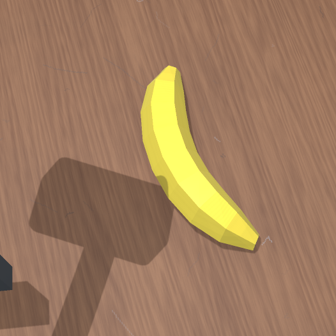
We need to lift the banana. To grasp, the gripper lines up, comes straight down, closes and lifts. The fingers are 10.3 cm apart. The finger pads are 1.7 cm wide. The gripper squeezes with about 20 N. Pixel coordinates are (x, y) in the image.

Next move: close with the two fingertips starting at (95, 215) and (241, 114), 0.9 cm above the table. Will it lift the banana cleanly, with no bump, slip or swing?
Yes.
